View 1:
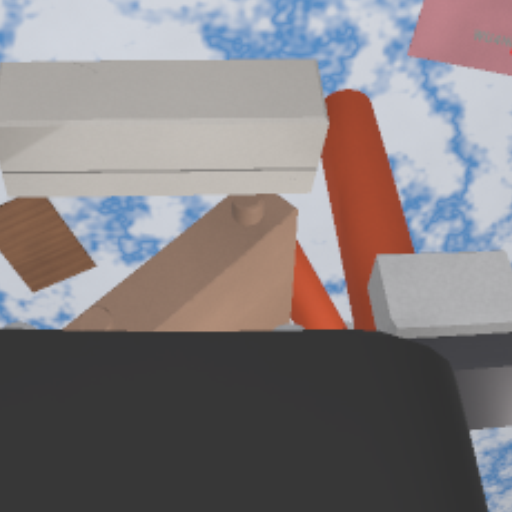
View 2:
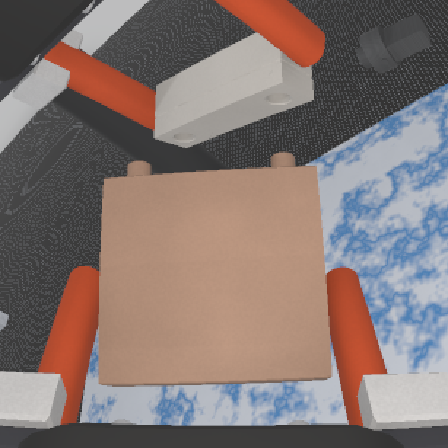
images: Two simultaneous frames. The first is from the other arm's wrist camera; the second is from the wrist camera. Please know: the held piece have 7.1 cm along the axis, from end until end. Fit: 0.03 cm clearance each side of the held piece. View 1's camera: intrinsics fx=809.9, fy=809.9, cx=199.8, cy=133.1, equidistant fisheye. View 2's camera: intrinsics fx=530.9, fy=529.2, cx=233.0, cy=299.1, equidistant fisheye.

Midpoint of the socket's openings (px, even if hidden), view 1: (159, 163)
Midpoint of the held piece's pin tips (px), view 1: (174, 255)
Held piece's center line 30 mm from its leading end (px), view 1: (184, 320)
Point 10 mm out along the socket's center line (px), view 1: (158, 190)
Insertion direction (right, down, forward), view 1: [0.04, -0.62, -0.78]
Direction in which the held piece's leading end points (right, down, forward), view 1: [-0.06, -0.67, -0.74]
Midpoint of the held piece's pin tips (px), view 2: (210, 159)
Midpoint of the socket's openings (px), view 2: (227, 119)
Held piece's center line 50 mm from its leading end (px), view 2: (213, 311)
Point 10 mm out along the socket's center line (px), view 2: (227, 145)
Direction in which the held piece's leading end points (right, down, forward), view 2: [-0.03, -0.98, 0.20]
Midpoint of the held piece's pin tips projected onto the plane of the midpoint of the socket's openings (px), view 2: (210, 106)
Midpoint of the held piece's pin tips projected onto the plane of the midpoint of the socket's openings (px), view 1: (176, 208)
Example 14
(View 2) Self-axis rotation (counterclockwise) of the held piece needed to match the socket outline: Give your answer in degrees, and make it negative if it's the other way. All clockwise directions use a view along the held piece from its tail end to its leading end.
41
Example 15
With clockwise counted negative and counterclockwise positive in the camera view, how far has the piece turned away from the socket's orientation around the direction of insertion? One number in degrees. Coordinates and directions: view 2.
-41°
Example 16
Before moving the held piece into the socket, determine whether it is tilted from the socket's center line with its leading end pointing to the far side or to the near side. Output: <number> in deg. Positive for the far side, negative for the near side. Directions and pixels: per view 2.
7
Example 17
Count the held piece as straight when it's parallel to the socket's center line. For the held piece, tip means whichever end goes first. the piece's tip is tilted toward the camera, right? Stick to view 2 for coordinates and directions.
no
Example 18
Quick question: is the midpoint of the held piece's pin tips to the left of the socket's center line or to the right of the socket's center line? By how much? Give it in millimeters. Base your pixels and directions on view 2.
Left, 6 mm
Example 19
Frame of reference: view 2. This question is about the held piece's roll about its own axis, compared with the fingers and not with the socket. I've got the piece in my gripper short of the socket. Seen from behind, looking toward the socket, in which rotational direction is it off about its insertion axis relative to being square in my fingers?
Counter-clockwise
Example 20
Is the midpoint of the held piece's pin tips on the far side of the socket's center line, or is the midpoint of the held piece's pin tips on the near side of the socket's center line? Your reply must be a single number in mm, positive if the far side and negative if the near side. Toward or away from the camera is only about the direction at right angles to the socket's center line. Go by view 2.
-10
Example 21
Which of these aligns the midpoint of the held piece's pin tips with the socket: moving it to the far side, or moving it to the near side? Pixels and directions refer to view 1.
Far side
